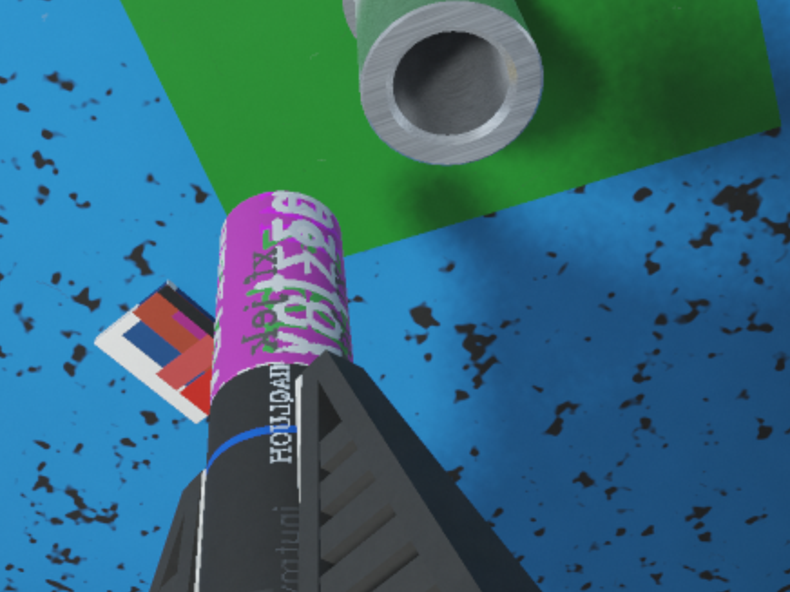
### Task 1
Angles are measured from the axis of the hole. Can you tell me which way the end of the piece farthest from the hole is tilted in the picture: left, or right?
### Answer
Right
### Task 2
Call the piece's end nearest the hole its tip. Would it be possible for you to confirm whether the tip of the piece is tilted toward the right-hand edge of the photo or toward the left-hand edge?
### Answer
It is tilted toward the left-hand edge.
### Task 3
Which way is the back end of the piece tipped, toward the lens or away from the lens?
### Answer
Away from the lens
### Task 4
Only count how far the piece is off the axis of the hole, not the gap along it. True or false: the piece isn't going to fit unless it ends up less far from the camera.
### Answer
True
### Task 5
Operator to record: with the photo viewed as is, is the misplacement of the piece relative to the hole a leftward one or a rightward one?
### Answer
Leftward
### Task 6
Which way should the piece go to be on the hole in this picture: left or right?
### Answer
right
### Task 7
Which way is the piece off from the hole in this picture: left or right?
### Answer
left
